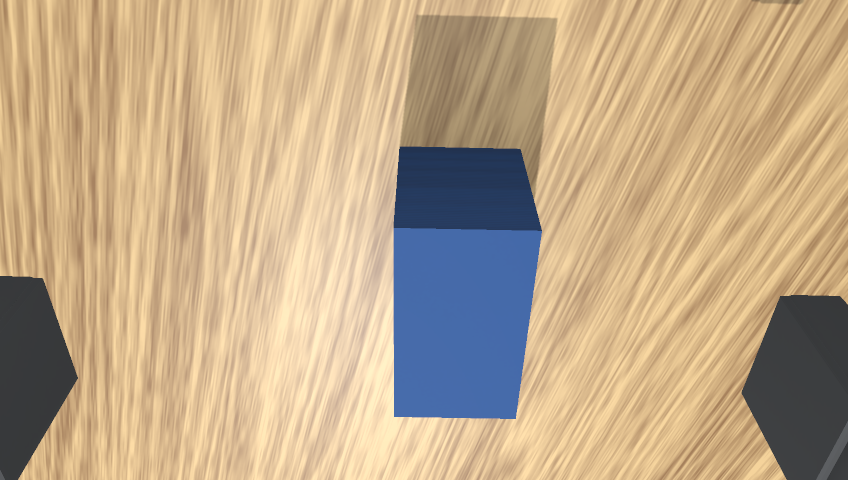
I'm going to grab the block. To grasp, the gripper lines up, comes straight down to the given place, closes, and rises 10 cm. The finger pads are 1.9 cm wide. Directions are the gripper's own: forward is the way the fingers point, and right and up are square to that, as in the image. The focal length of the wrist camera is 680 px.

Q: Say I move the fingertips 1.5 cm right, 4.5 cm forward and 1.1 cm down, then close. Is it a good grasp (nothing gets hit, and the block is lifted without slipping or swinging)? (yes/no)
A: yes
